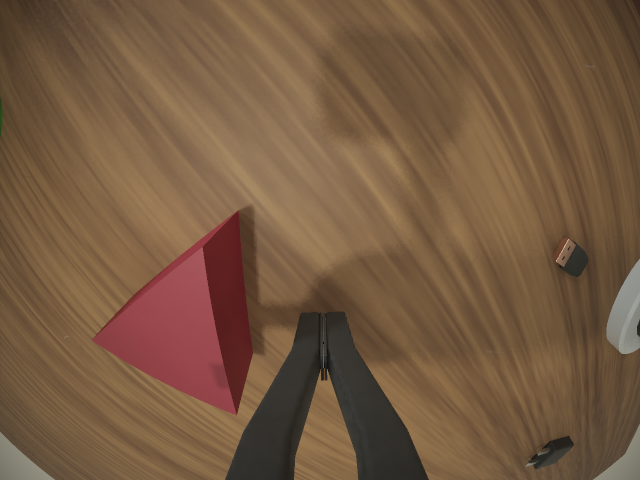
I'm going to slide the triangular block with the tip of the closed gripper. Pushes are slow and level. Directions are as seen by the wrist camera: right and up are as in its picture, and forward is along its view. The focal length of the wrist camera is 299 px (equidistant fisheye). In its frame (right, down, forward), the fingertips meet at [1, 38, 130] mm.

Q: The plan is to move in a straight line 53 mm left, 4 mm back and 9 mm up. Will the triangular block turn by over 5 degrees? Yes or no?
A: No

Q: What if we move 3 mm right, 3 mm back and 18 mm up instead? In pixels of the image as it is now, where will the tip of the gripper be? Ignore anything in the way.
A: [329, 285]
